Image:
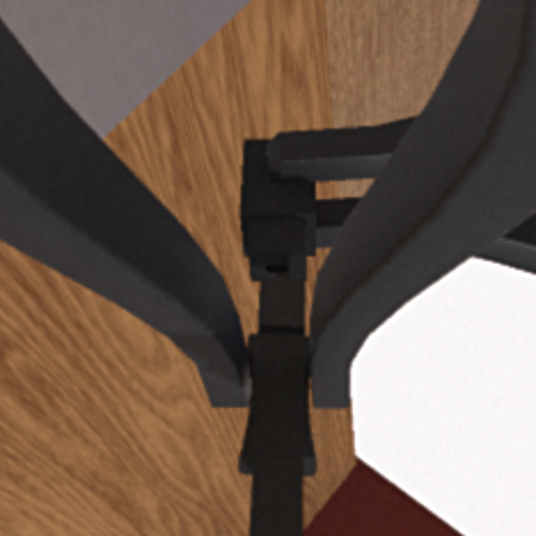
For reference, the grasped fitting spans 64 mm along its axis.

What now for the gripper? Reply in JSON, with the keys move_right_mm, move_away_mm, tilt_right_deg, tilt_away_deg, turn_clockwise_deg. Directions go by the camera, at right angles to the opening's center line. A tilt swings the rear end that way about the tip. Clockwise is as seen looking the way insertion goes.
{"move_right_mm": -0.8, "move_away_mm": -0.8, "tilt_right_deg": 0, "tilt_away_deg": 18, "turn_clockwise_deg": -4}

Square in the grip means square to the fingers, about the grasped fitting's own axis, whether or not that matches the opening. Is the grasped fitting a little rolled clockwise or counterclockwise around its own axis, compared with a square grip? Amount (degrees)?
Hard to tell from this view: probably between 16° clockwise and 19° counterclockwise. I'd look again from closer, or from another side.

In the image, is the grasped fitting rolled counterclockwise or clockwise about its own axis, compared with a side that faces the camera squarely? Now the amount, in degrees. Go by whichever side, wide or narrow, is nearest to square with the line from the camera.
Unclear from this view: probably between 6° clockwise and 30° counterclockwise. A closer look or another angle would help.
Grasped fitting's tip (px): (282, 274)
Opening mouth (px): (277, 268)
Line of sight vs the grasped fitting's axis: 30°
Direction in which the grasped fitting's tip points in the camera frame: [-0.02, -0.60, 0.80]

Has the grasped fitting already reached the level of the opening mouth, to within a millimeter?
Yes
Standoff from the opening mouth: 0.6 mm
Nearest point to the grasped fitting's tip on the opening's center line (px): (277, 271)
